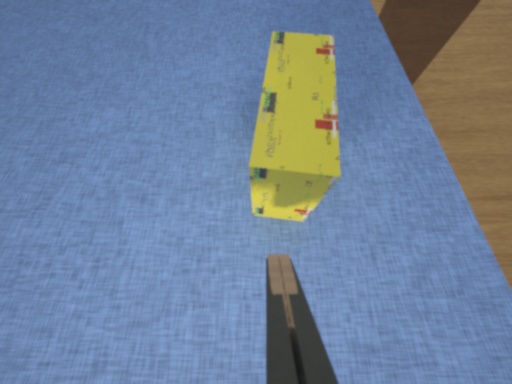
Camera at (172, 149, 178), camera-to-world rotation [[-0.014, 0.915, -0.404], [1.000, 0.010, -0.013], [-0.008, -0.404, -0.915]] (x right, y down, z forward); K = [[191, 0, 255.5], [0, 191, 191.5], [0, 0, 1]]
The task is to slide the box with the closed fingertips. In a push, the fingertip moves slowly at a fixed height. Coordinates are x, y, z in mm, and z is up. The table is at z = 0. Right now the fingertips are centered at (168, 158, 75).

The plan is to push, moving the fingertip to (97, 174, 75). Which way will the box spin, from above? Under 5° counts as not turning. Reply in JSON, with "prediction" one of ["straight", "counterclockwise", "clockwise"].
{"prediction": "straight"}

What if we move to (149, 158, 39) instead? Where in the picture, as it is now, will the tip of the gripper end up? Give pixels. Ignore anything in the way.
(271, 241)

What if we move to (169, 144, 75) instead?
(248, 268)

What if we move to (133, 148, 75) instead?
(257, 202)
